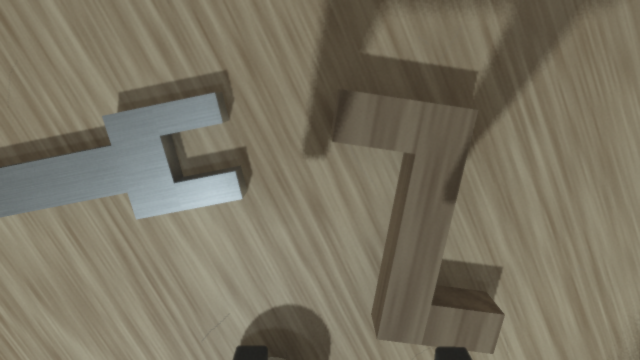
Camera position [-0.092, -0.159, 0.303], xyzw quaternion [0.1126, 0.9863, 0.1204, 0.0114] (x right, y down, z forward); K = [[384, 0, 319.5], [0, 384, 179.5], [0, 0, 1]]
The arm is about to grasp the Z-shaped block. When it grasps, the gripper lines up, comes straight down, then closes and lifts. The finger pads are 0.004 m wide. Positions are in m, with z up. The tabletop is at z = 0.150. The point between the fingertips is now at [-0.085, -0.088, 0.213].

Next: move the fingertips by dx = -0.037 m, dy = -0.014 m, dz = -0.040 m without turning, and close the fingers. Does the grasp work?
No.

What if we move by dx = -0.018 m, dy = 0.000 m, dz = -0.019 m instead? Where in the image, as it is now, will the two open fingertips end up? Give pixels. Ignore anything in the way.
[332, 304] and [473, 305]

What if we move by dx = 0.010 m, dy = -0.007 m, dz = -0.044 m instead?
[252, 266] and [371, 267]
